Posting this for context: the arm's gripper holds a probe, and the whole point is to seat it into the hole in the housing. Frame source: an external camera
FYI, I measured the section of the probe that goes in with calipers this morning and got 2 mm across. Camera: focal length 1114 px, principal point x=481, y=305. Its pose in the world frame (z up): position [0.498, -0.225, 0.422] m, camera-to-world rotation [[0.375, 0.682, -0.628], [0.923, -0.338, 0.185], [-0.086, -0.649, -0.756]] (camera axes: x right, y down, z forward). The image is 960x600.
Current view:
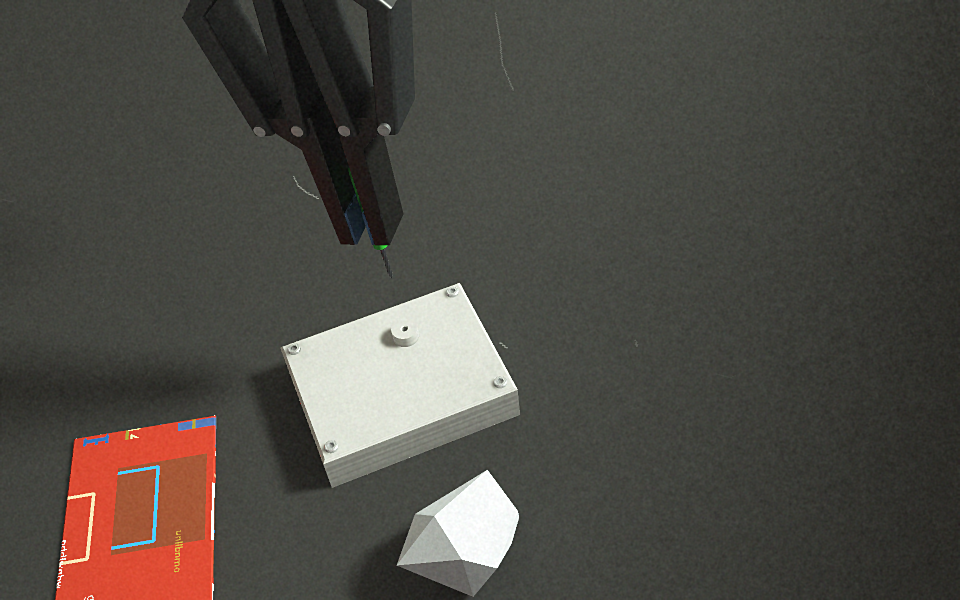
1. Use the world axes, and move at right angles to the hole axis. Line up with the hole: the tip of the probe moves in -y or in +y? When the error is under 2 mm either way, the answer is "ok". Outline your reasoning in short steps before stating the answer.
Move right ≈ 0.6 mm, along [0.17, 0.98, 0.00]
Move away from the camera ≈ 2.6 mm, along [-0.98, 0.17, 0.00]
y: 0.6 × 0.98 + 2.6 × 0.17 = 1.0 mm
Final answer: ok
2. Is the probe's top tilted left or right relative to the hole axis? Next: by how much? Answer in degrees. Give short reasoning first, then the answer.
Tip at x=391, y=278
10 mm back along its center line: x=385, y=260
If it were straight, that would be at x=388, y=262
The difference has a component of 1.9 px left
At about 2.44 px/mm, that's 1.9 / 2.44 = 0.8 mm
Its top leans asin(0.8 / 10) = 5° that way, so its tip points right
Final answer: 5 degrees left
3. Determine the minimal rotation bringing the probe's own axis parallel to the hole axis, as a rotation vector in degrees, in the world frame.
[-3, 7, 0]
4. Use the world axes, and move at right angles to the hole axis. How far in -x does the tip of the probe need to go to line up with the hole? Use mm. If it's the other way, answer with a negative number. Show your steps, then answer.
Move right ≈ 0.6 mm, along [0.17, 0.98, 0.00]
Move away from the camera ≈ 2.6 mm, along [-0.98, 0.17, 0.00]
x: 0.6 × 0.17 + 2.6 × -0.98 = -2.4 mm
Final answer: 2.4
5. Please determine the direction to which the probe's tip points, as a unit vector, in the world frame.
[0.13, 0.06, -0.99]
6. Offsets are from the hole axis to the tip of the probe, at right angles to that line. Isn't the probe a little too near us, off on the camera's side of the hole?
Yes
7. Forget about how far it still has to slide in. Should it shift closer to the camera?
No
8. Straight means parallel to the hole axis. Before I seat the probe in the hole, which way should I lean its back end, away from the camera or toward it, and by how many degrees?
Toward the camera, by 7 degrees.
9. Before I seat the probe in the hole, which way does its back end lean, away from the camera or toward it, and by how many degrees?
Away from the camera, by 7 degrees.
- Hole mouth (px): x=404, y=328
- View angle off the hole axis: 40 degrees
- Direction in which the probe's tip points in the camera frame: [0.18, 0.71, 0.68]
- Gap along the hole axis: 36.4 mm
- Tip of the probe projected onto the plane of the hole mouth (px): x=403, y=333
